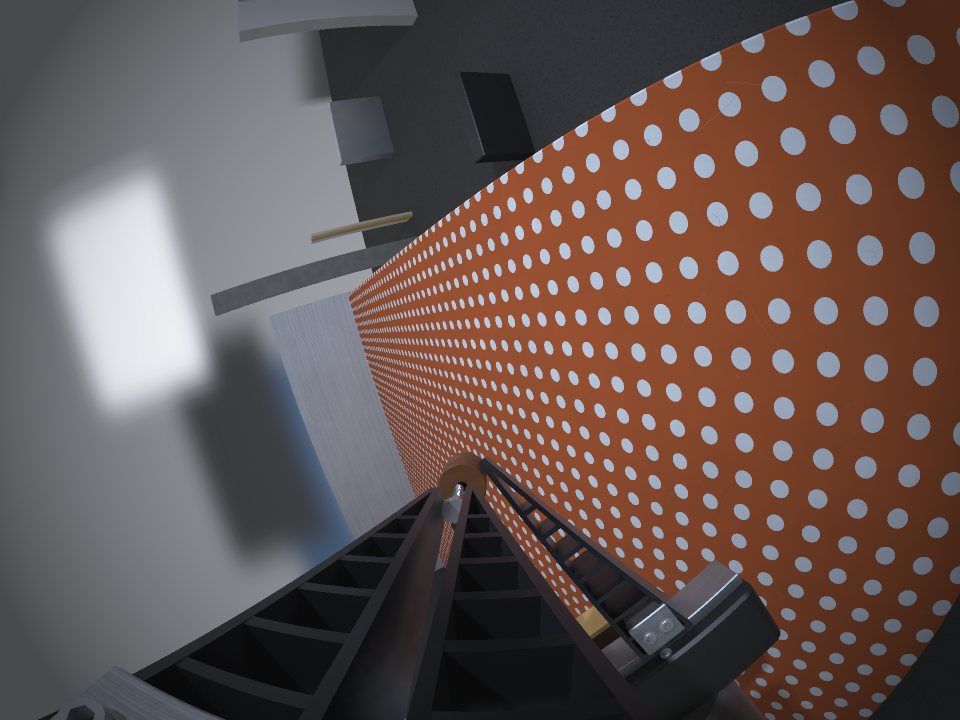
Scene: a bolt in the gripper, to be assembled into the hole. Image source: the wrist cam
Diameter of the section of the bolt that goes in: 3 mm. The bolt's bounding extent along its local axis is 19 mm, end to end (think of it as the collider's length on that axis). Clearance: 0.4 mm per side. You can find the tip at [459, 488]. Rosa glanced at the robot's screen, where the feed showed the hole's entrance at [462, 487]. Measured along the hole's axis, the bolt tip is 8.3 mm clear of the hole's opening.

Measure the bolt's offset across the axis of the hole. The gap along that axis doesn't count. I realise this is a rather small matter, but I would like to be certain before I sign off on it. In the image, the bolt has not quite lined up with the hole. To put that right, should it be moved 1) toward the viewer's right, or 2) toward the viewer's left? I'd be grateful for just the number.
1

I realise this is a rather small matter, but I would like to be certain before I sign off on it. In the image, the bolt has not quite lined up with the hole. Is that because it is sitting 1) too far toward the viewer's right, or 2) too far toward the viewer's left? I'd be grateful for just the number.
2

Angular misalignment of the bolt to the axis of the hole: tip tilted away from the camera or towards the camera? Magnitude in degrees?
towards, 4°

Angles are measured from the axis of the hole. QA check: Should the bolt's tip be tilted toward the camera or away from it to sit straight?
The tip should be tilted 4° away from the camera.

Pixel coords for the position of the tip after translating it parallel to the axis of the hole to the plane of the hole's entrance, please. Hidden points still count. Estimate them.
[460, 481]

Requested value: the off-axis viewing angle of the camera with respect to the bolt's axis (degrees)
20°

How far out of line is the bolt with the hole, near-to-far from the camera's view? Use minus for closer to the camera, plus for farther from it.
-2 mm

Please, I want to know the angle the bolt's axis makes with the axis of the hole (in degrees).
4°
